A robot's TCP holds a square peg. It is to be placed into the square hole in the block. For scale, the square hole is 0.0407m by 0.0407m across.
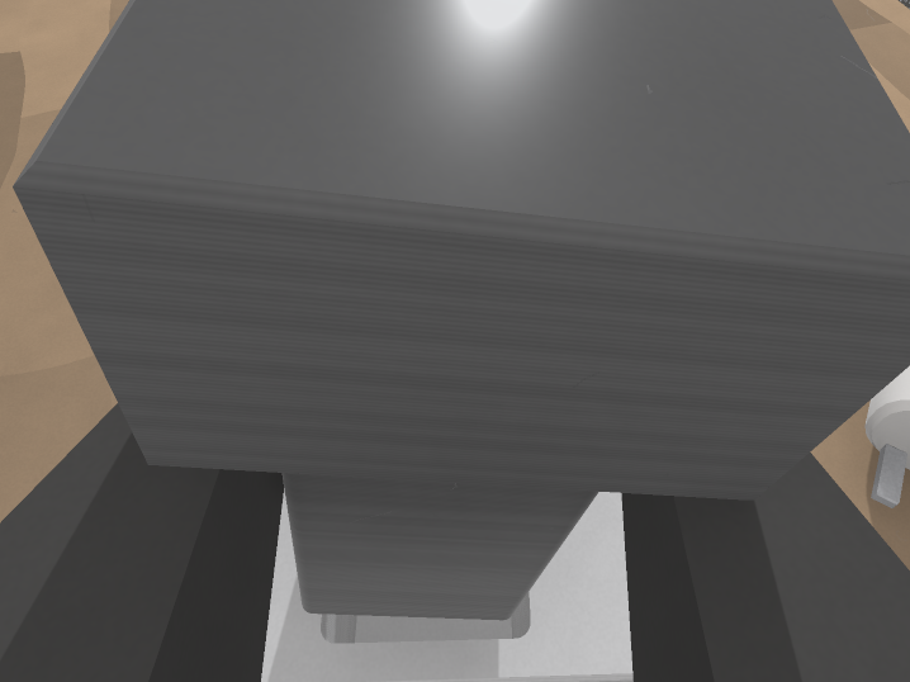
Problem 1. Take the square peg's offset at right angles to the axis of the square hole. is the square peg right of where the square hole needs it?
no
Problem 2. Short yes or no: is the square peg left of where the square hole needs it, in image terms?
Yes
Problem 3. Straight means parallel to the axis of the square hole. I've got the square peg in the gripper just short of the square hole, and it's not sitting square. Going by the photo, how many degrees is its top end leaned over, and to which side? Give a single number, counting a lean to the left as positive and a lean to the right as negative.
-7°
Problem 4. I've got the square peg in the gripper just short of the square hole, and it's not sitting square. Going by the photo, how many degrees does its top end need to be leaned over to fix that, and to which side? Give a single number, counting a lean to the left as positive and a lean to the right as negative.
7°
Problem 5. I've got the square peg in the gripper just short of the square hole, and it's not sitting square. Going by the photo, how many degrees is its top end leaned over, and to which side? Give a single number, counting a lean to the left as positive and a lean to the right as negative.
-7°
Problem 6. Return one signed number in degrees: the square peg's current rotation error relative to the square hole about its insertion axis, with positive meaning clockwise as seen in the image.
2
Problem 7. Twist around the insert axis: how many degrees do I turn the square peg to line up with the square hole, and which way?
2°, counterclockwise
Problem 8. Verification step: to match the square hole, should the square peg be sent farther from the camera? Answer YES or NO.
NO
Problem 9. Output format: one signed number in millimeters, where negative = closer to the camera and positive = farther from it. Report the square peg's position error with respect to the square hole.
1
